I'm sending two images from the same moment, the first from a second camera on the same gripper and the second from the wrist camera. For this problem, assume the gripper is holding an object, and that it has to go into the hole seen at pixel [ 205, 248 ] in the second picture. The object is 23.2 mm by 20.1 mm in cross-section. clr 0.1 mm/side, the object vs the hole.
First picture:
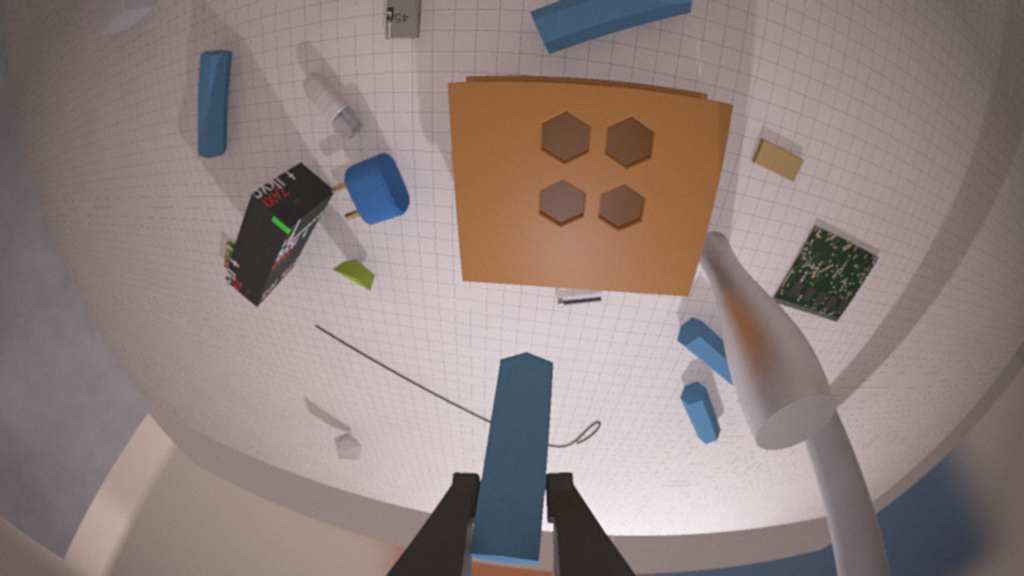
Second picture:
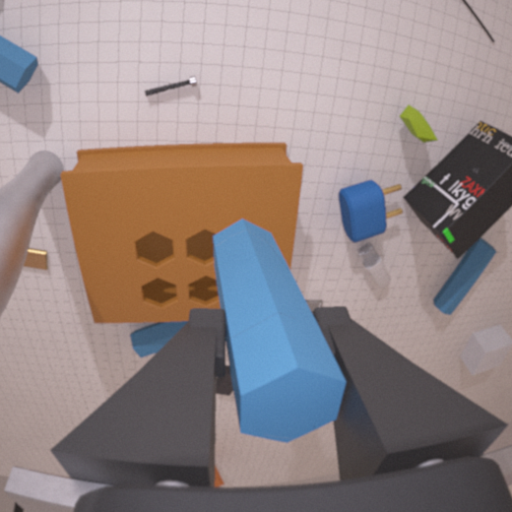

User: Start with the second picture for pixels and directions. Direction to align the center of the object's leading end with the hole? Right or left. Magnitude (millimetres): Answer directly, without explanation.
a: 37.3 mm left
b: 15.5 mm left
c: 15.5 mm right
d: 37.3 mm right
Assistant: b

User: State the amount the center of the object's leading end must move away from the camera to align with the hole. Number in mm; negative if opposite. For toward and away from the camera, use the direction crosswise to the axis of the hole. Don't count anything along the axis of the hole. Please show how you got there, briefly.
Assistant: The second picture: tip at (242, 249), hole at (205, 248)
The first picture: tip at (527, 369), hole at (562, 203)
Let g be the gap along the axis, d the offset away from the second picture's camera, and s the offset to the right in the second picture
s ≈ 15.5 mm
In the second picture it looks 1.9 mm out along the axis: 0.56 g + 0.83 d - 0.06 s = 1.9
In the first picture it looks 62.9 mm out along the axis: 0.39 g - 0.91 d + 0.11 s = 62.9
Solving: g = 64.0 mm, d = -39.8 mm
=> 39.8

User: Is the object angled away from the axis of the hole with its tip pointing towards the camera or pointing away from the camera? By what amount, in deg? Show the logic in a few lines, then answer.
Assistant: If it were straight, the object would be seen about 35° from end-on
It's seen about 27° from end-on
Its rear end leans 35 - 27 = 8° towards the camera, so its tip points away from the camera
=> Away, 8°
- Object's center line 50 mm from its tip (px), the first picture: (513, 495)
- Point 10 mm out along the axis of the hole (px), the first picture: (561, 212)
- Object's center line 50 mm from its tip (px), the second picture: (270, 340)
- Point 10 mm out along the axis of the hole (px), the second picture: (206, 258)
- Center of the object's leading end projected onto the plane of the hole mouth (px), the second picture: (223, 177)
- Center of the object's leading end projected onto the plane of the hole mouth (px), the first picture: (538, 276)
